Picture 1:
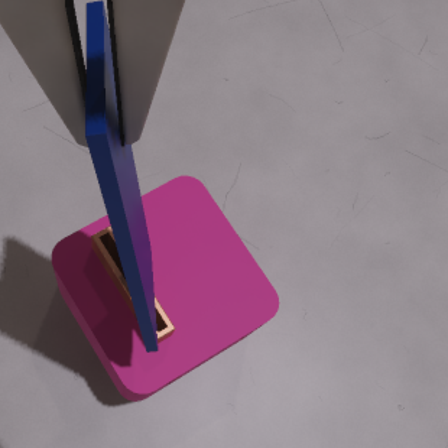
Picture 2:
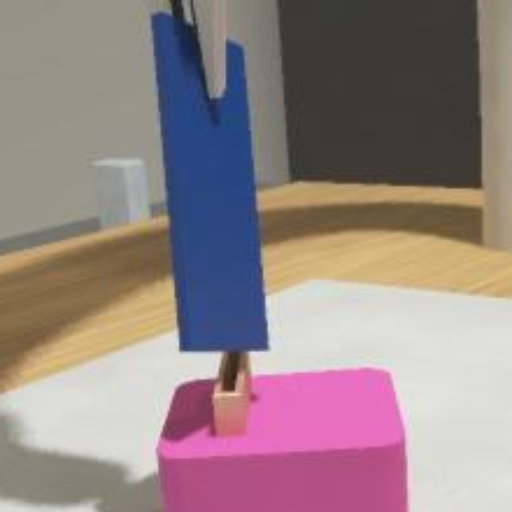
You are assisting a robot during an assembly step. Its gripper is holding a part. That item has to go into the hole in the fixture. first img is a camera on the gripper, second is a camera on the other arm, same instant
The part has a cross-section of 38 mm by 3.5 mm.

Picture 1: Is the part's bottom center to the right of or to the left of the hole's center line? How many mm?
6.5 mm right
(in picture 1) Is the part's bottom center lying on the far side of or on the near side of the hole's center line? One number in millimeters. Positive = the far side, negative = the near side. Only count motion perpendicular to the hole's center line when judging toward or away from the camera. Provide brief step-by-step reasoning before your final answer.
Picture 1: bottom at x=149, y=297, hole at x=132, y=281
Picture 2: bottom at x=227, y=351, hole at x=231, y=369
Let g be the gap along the axis, d the offset away from picture 1's camera, and s the offset to the right in picture 1
s ≈ 6.5 mm
In picture 1 it looks -4.2 mm out along the axis: 0.29 g + 0.96 d - 0.06 s = -4.2
In picture 2 it looks 4.9 mm out along the axis: 0.95 g + 0.19 d - 0.23 s = 4.9
Solving: g = 8.0 mm, d = -6.4 mm
=> -6.4
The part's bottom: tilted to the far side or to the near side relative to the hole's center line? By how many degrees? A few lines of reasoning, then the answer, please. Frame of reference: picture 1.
Bottom at x=149, y=297
50 mm back along its center line: x=124, y=191
If it were straight, that would be at x=167, y=243
The difference has a component of 44.0 px to the far side
At about 3.98 px/mm, that's 44.0 / 3.98 = 11.1 mm
Its rear end leans asin(11.1 / 50) = 13° that way, so its bottom points to the near side
=> 13 degrees to the near side
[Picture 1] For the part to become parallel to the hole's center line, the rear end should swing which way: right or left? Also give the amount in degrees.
15 degrees right
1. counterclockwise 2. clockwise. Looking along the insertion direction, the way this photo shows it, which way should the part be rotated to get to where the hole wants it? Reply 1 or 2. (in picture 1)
1
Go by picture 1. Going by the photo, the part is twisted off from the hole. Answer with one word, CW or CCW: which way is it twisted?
CW
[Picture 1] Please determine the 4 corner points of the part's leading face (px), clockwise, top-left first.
x=140, y=250, x=151, y=248, x=158, y=351, x=146, y=352
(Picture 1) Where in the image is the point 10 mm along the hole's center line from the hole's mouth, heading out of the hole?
x=134, y=272
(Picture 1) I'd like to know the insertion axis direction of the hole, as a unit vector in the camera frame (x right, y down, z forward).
[-0.05, 0.24, 0.97]
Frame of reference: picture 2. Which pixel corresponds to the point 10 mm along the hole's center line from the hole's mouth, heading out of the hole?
x=228, y=334
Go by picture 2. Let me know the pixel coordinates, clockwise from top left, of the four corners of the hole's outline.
x=229, y=349, x=242, y=348, x=234, y=391, x=220, y=392
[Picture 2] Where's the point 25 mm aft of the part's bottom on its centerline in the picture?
x=218, y=257
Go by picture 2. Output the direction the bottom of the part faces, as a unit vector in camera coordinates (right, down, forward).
[0.09, 1.00, 0.01]
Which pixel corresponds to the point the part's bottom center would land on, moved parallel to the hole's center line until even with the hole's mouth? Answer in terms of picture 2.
x=229, y=379
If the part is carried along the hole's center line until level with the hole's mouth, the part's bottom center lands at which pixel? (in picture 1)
x=147, y=304
